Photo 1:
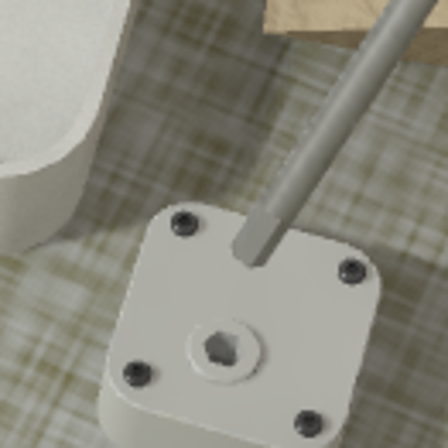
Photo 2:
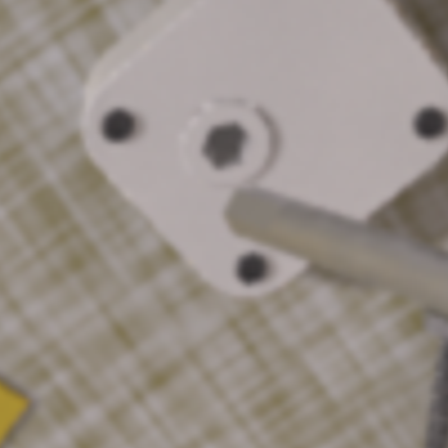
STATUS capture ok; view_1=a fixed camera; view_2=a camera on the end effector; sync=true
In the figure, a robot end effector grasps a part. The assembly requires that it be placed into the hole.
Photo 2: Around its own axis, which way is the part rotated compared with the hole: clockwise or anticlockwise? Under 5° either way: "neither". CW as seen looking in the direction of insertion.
Clockwise

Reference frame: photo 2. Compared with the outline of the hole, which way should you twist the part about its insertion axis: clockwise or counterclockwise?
Twist it counterclockwise.
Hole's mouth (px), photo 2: (226, 145)
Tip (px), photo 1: (245, 257)

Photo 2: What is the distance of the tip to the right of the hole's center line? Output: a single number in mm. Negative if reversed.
+0.7
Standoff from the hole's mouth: 25.0 mm
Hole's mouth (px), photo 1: (224, 348)
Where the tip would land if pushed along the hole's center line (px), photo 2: (231, 141)
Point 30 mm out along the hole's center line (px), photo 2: (239, 230)
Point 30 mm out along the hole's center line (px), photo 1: (249, 244)
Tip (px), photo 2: (242, 209)

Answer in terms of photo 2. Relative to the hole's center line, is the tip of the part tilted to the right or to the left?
Left

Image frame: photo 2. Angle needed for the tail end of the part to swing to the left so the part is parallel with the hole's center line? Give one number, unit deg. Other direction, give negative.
+31.3
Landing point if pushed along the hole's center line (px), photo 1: (224, 344)

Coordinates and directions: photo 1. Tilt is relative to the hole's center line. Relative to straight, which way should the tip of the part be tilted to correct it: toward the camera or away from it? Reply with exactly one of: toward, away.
away

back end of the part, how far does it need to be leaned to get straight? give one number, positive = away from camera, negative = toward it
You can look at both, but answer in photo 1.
-26.6°
